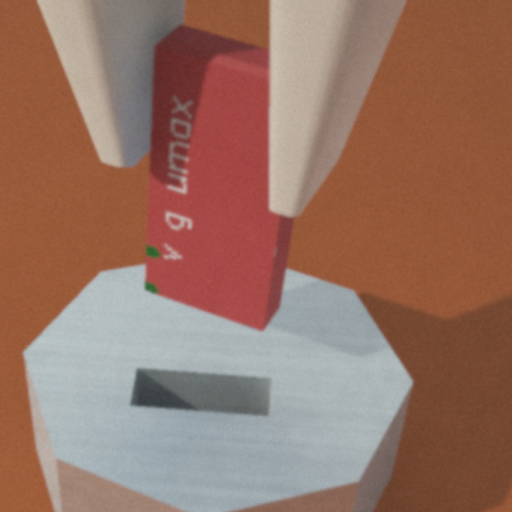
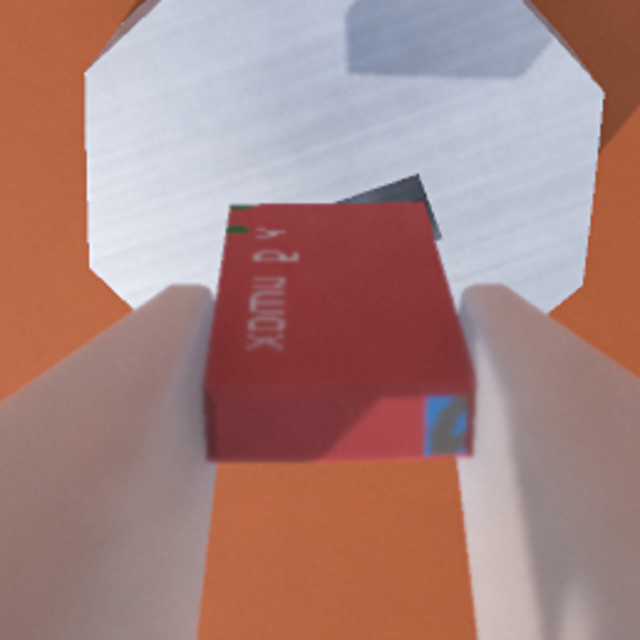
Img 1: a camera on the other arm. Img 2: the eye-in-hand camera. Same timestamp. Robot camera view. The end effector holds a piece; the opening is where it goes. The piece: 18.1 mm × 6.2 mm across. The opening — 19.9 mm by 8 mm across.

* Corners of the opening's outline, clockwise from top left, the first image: [136, 367], [271, 377], [269, 416], [129, 405]
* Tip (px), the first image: [211, 302]
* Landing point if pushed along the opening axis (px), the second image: [327, 186]
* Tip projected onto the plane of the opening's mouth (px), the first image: [209, 364]
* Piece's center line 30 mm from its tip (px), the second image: [337, 382]
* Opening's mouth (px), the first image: [201, 391]
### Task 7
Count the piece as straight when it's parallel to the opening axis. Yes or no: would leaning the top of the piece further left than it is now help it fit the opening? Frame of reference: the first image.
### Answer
yes
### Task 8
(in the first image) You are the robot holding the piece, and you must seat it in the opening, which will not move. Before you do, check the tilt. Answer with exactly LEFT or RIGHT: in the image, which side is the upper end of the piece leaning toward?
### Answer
RIGHT
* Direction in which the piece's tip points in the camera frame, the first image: [-0.09, 0.69, 0.72]
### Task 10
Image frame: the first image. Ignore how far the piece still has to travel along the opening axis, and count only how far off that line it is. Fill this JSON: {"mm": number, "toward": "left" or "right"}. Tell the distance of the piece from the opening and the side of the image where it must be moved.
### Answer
{"mm": 1.0, "toward": "left"}
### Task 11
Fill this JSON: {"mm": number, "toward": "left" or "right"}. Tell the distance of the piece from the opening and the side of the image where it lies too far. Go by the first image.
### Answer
{"mm": 1.0, "toward": "right"}
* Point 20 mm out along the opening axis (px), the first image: [205, 281]
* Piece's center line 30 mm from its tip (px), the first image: [231, 103]
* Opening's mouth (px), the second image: [341, 236]
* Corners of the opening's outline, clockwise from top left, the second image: [240, 233], [418, 173], [442, 238], [267, 296]
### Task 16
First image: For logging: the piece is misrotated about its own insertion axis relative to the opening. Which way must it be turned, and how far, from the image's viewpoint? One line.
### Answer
counterclockwise 20 degrees
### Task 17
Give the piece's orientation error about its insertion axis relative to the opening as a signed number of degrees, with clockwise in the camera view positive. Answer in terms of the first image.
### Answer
20°
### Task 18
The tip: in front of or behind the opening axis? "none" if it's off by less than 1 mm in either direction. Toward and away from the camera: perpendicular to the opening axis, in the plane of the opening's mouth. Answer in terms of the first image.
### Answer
Behind
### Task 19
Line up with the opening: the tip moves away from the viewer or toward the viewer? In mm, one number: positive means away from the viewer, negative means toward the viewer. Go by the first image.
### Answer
-5.9
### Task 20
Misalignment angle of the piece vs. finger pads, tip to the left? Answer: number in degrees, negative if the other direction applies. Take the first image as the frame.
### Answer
2
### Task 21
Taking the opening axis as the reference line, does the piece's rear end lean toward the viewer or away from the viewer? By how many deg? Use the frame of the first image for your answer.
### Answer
Away, 1°
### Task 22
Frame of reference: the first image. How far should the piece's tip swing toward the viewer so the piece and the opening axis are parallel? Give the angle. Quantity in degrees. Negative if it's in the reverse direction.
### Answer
-1
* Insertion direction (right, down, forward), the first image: [-0.04, 0.68, 0.74]
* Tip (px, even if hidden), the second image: [326, 231]
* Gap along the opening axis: 11.6 mm
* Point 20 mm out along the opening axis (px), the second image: [342, 326]
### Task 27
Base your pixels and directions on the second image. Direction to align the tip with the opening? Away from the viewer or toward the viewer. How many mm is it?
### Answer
Away, 5.8 mm
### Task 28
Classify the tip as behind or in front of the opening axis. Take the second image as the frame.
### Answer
In front
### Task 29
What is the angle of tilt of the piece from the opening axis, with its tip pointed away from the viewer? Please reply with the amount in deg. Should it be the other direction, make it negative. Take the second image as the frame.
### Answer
2
